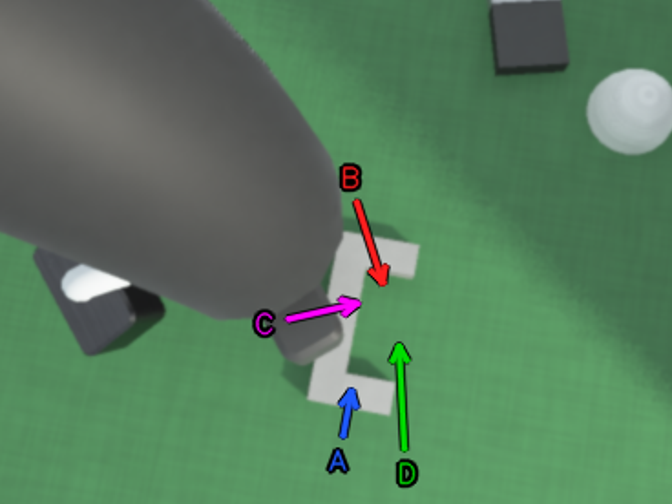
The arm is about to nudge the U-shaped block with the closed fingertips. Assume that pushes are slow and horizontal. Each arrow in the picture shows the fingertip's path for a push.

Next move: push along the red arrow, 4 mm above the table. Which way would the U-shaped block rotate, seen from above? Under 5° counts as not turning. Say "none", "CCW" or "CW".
CW

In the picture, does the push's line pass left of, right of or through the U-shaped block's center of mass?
Right of it

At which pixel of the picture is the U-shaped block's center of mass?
(354, 320)

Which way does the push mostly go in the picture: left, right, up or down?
down

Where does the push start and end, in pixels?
From (356, 202) to (382, 282)
